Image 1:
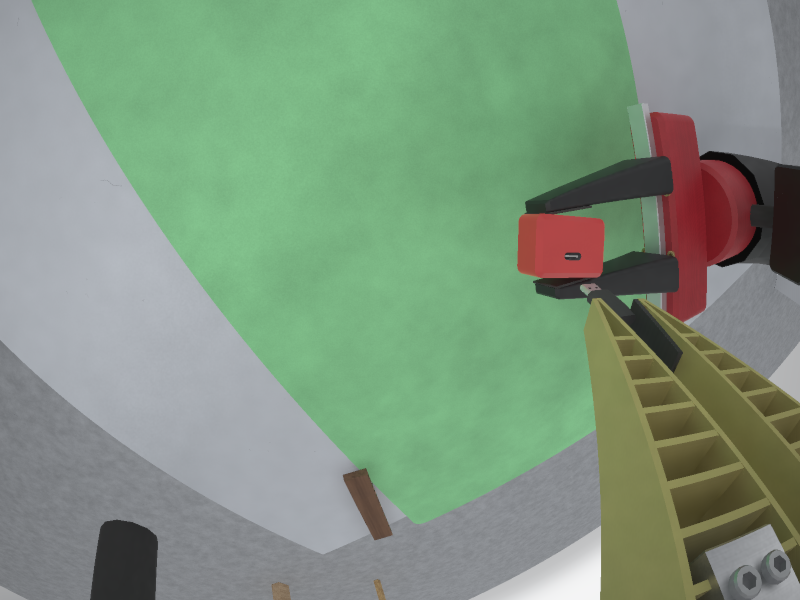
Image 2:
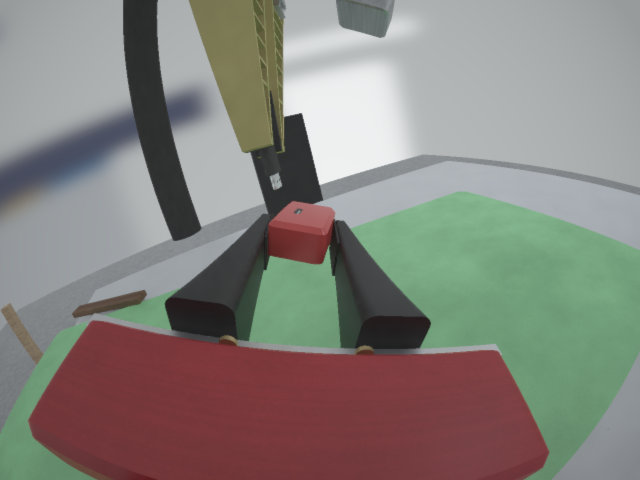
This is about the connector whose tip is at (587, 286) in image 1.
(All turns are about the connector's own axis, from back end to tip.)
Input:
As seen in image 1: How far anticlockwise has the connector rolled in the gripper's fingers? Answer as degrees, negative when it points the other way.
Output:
-3.5
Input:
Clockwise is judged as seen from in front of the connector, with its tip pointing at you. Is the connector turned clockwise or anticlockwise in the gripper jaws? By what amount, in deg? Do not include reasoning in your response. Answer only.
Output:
3.5° anticlockwise
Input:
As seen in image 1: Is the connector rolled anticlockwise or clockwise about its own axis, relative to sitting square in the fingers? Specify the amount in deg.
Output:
3.5° clockwise
